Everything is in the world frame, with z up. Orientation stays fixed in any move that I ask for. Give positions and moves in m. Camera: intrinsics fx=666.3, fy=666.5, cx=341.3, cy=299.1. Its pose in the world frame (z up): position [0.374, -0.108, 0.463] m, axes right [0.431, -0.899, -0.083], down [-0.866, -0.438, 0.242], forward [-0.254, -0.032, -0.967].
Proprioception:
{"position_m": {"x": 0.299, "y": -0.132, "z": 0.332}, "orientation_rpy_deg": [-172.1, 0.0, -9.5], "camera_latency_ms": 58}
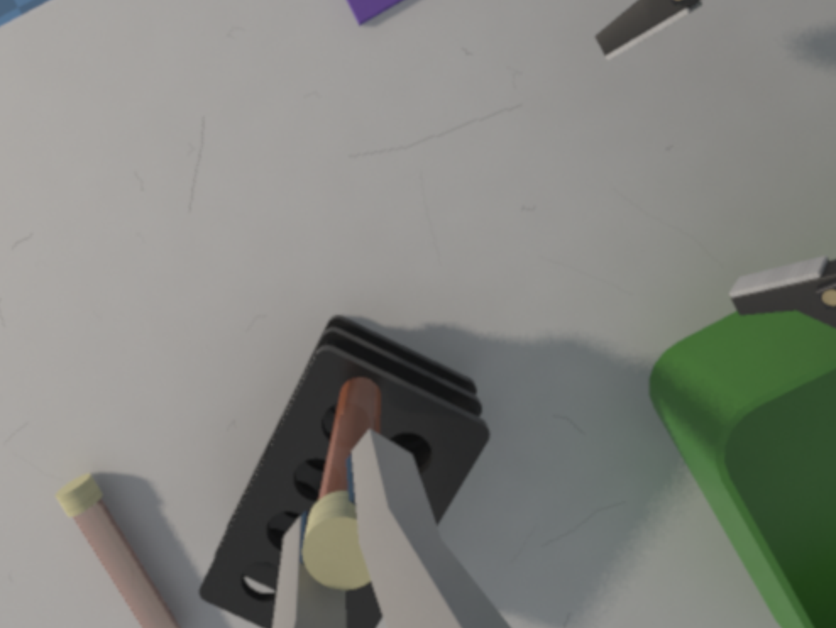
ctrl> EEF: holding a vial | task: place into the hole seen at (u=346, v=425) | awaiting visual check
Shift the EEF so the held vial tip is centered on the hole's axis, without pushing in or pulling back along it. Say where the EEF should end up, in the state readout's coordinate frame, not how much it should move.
{"x": 0.285, "y": -0.133, "z": 0.332}
